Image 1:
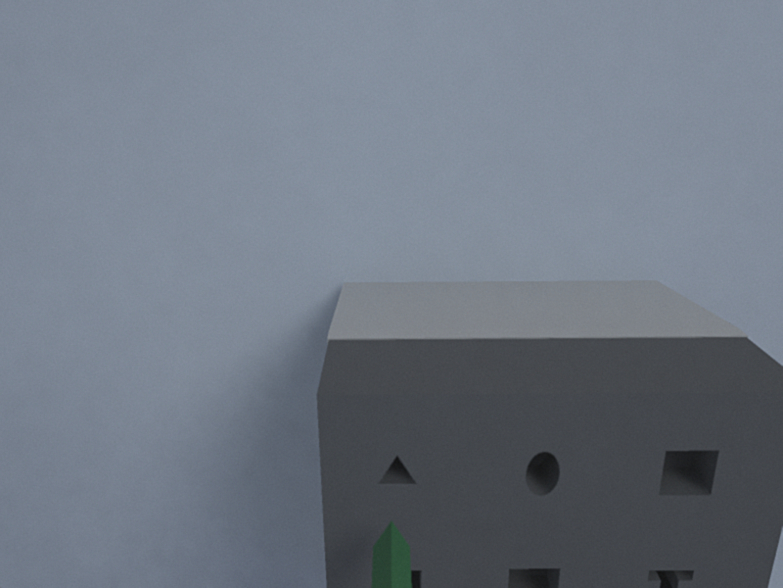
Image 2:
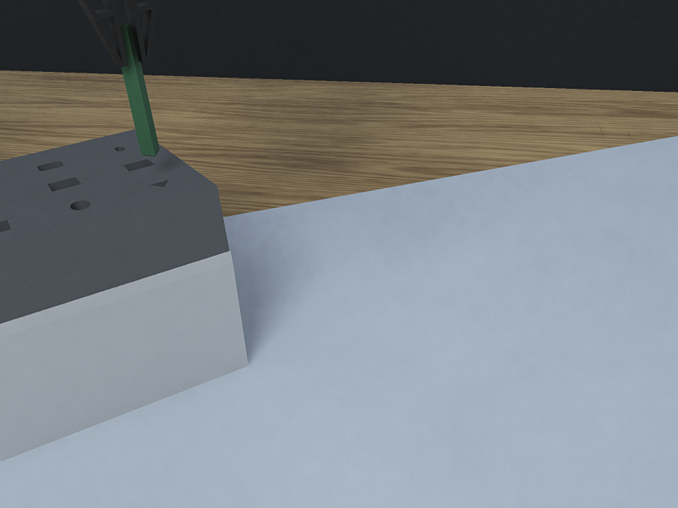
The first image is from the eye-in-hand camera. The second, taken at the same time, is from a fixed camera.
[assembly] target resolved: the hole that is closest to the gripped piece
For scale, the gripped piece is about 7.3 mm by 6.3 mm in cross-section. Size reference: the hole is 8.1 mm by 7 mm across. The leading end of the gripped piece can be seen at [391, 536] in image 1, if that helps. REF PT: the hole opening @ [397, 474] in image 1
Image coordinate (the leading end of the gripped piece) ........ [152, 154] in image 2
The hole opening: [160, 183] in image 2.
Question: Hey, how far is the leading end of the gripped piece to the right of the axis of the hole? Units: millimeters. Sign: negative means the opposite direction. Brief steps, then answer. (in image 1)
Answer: Tip at [391, 536], hole at [397, 474]
Gap along the axis ≈ 9.5 mm
Pushed straight in, it lands at [391, 505]
Its miss has a component of 5.8 px to the left
Scale that way ≈ 4.78 px/mm
Offset = 5.8 / 4.78 = 1.2 mm
Answer: -1.2

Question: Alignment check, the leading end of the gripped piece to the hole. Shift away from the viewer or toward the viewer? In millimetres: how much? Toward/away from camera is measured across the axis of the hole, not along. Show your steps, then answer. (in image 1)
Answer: Image 1: tip at [391, 536], hole at [397, 474]
Image 2: tip at [152, 154], hole at [160, 183]
Let g be the gap along the axis, d the offset away from image 1's camera, and s the offset to the right in image 1
s ≈ -1.2 mm
In image 1 it looks 11.7 mm out along the axis: 0.58 g + 0.82 d + 0.01 s = 11.7
In image 2 it looks 11.4 mm out along the axis: 0.95 g + 0.3 d - 0.07 s = 11.4
Solving: g = 9.5 mm, d = 7.5 mm
Answer: toward, 7.5 mm
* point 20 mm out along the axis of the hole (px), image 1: [398, 542]
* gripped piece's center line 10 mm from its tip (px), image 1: [391, 574]
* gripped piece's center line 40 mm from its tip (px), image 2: [128, 48]
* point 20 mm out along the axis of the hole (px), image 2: [149, 132]
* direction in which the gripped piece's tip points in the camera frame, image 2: [0.11, 0.90, 0.43]
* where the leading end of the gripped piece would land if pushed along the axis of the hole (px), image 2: [157, 177]

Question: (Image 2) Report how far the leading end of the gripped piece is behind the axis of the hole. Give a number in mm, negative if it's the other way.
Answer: 7.7

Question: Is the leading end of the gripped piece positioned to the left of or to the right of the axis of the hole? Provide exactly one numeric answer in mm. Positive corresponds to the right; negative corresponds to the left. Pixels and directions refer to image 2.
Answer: -0.6
